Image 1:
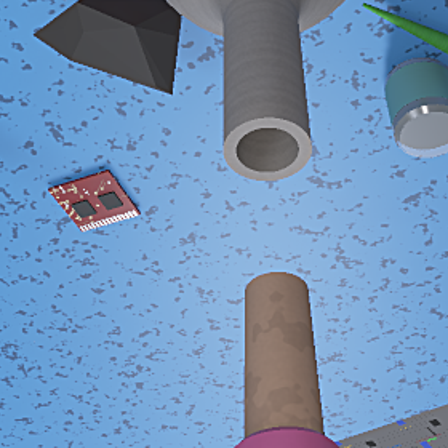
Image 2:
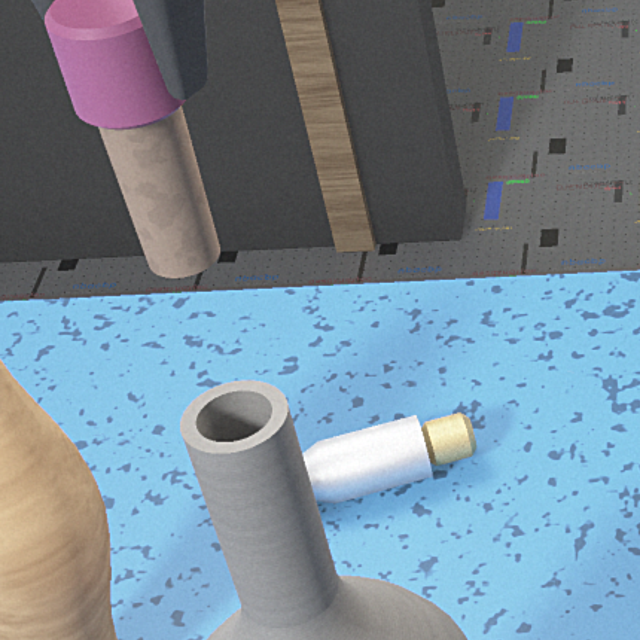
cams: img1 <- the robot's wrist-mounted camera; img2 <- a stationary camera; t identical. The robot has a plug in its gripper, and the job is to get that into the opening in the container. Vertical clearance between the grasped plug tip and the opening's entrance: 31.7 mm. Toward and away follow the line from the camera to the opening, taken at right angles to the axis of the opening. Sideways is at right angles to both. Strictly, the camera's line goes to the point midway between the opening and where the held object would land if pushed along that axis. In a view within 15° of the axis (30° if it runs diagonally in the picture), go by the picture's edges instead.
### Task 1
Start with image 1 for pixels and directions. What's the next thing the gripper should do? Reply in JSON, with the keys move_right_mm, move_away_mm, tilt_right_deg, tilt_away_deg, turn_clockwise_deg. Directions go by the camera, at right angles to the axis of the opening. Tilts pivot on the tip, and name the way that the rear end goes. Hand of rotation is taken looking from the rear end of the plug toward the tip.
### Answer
{"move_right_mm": -0.3, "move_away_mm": 0.0, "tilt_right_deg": 0, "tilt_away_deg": 0, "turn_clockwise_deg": 0}
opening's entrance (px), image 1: [267, 150]
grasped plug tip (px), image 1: [276, 291]
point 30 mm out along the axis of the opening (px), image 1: [274, 282]
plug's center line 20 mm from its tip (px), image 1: [282, 409]
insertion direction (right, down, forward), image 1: [-0.02, -0.63, 0.77]
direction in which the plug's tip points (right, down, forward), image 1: [-0.02, -0.63, 0.77]
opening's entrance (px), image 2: [234, 416]
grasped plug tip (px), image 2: [184, 255]
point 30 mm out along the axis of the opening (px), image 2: [185, 264]
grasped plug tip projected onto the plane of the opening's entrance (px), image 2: [235, 416]
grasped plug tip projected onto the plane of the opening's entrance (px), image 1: [269, 150]
